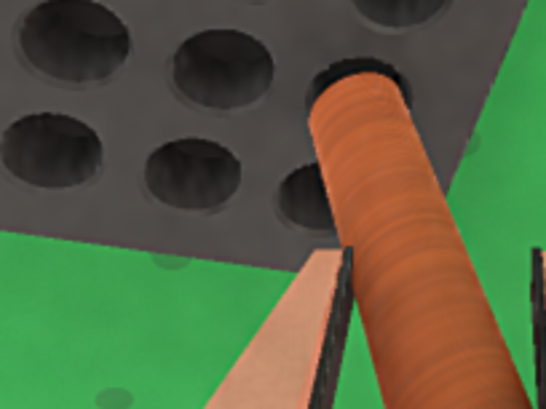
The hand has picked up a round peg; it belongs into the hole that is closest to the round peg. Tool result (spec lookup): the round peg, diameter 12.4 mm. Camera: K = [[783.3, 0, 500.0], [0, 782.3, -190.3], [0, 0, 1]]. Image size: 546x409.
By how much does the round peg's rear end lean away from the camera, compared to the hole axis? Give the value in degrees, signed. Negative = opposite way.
+1
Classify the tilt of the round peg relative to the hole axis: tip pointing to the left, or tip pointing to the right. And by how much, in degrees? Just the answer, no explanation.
left, 17°
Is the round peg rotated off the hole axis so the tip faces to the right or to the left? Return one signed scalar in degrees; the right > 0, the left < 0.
-17
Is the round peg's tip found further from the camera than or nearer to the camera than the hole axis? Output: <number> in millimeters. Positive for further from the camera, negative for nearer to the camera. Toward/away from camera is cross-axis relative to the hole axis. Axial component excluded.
-1.5
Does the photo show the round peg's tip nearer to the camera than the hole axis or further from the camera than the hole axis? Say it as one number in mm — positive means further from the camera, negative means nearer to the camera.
-1.5
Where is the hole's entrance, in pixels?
[359, 100]
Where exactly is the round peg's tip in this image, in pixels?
[356, 111]
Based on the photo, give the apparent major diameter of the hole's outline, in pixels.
97 px
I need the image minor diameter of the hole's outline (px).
76 px
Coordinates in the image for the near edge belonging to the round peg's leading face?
[359, 74]
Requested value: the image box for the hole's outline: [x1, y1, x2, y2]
[311, 61, 407, 137]
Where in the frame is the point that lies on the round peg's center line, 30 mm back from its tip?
[426, 316]
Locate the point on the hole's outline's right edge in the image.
[407, 101]
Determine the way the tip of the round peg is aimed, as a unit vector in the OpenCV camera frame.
[-0.39, -0.38, 0.84]
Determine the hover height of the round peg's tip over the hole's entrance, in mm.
3.9 mm
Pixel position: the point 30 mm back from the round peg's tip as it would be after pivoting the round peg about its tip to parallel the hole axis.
[339, 328]
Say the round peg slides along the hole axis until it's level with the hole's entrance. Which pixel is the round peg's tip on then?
[357, 91]
